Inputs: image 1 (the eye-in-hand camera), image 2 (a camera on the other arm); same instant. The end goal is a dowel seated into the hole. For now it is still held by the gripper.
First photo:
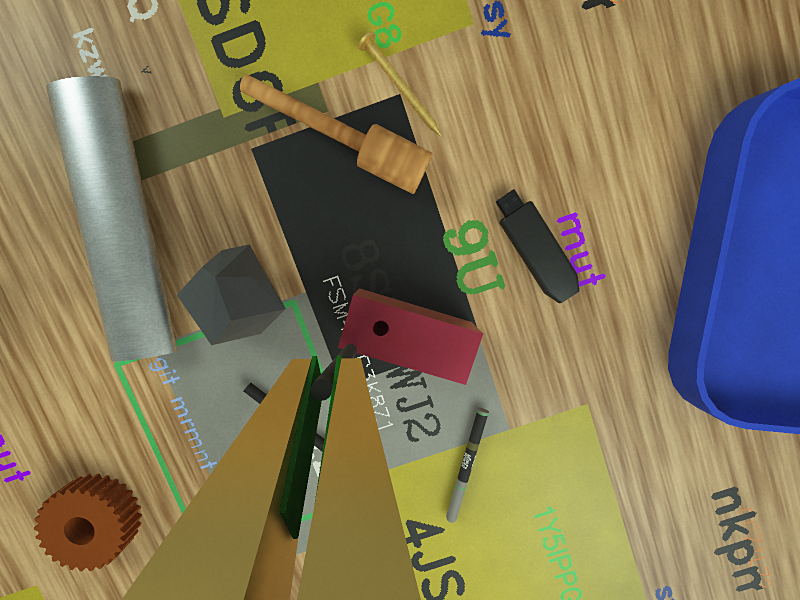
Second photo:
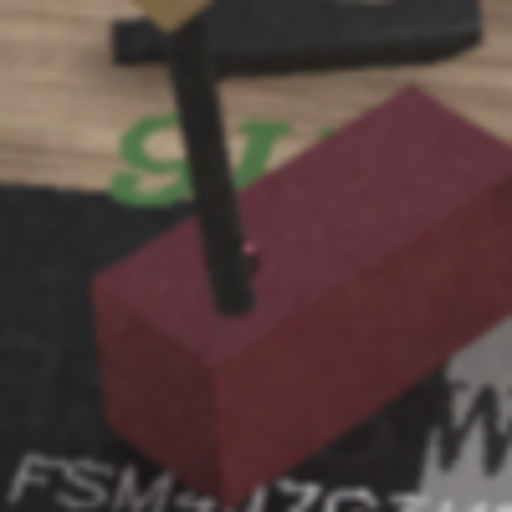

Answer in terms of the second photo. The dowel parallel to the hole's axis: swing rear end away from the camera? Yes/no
no
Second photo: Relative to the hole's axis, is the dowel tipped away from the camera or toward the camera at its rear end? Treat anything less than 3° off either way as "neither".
away
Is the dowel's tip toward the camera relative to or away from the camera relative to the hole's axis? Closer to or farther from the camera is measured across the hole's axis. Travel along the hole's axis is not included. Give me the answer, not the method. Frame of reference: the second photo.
toward
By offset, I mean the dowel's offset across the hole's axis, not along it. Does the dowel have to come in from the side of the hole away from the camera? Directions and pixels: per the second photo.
No
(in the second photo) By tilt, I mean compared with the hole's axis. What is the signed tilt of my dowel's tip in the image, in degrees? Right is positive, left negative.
5°
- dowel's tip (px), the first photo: (350, 350)
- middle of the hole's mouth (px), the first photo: (380, 328)
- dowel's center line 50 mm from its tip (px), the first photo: (322, 387)
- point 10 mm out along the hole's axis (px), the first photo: (379, 335)
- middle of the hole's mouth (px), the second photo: (234, 261)
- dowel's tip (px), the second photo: (234, 304)
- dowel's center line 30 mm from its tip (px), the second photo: (189, 56)
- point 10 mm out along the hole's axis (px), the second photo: (228, 187)
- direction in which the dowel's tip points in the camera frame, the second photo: [0.09, 0.81, 0.58]
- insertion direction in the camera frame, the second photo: [0.00, 0.78, 0.63]
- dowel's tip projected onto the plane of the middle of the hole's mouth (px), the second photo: (237, 337)
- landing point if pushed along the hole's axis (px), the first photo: (352, 347)
